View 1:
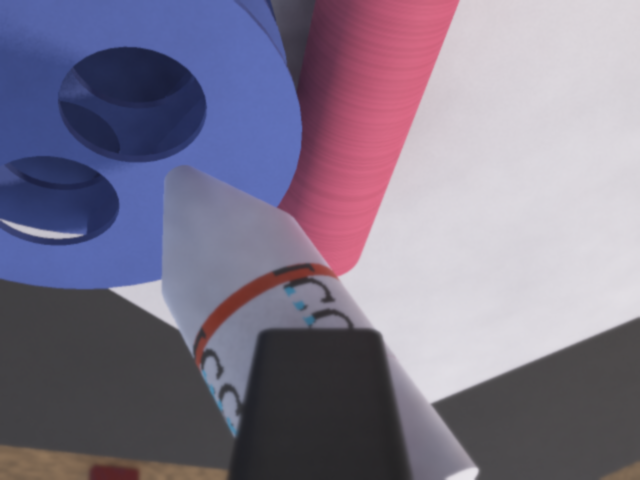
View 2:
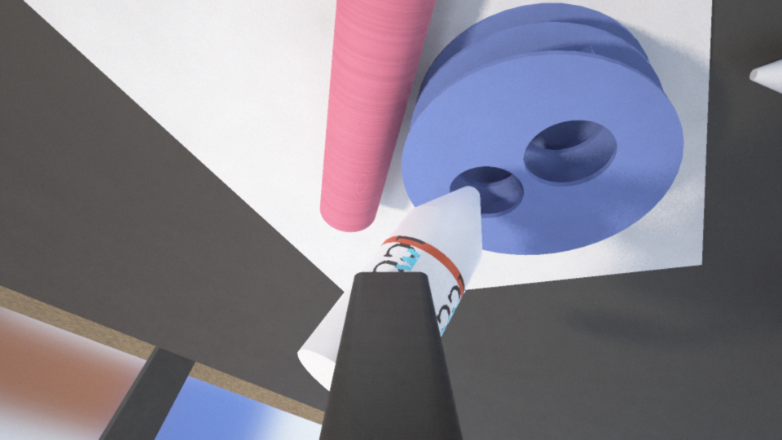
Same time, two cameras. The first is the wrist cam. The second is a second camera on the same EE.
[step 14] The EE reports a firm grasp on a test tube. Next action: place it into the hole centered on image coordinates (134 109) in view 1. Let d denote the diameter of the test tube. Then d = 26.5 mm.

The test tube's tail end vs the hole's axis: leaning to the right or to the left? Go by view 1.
Right

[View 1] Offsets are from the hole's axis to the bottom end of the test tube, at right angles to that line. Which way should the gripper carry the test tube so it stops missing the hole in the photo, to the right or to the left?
It should carry it to the left.

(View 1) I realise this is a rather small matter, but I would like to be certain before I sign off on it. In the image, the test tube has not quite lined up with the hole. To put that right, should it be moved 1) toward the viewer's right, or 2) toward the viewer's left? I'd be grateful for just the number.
2

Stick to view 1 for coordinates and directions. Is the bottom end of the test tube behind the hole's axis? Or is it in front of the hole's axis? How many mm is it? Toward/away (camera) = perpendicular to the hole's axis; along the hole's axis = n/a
Behind, 8.3 mm

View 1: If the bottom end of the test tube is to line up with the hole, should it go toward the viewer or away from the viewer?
Toward
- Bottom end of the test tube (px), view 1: (180, 178)
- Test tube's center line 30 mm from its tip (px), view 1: (250, 290)
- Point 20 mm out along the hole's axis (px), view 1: (135, 181)
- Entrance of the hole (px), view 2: (485, 194)
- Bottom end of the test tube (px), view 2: (470, 194)
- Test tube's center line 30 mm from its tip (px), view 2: (431, 254)
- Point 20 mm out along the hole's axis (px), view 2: (483, 235)
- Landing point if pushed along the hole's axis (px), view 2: (472, 173)
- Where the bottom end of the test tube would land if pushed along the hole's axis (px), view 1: (177, 142)

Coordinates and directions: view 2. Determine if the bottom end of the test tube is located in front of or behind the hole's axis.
In front
